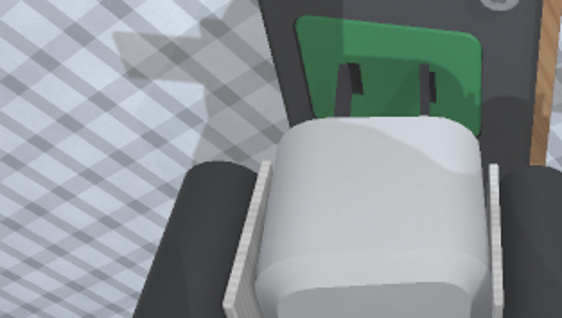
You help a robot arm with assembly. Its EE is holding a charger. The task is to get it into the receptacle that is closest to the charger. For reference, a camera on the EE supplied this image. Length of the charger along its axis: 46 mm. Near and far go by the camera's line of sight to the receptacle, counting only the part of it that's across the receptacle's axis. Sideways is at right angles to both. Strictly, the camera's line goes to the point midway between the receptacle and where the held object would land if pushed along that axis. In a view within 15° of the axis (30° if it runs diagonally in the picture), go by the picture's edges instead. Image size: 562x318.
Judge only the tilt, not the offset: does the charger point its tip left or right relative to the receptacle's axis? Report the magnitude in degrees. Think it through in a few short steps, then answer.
Tip at (385, 77)
30 mm back along its center line: (381, 221)
If it were straight, that would be at (333, 219)
The difference has a component of 45.2 px right
At about 7.49 px/mm, that's 45.2 / 7.49 = 6.0 mm
Its tail end leans asin(6.0 / 30) = 12° that way, so its tip points left
So: 12° left

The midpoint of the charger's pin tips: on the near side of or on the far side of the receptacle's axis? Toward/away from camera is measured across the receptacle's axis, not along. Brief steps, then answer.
Tip at (385, 77), receptacle at (392, 83)
Gap along the axis ≈ 2.6 mm
Pushed straight in, it lands at (389, 66)
Its miss has a component of 14.1 px to the near side
Scale that way ≈ 4.34 px/mm
Offset = 14.1 / 4.34 = 3.2 mm
So: near side

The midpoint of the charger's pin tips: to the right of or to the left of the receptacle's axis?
left

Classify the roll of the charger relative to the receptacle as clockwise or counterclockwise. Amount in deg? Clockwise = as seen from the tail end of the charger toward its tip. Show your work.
Across its tip, its midline runs from (340, 77) to (429, 76)
Matched to the receptacle, that would run from (340, 78) to (429, 75)
So it's rolled about 1° clockwise
So: 1° clockwise

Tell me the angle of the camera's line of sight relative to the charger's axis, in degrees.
41

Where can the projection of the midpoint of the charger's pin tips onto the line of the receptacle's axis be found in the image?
(388, 93)
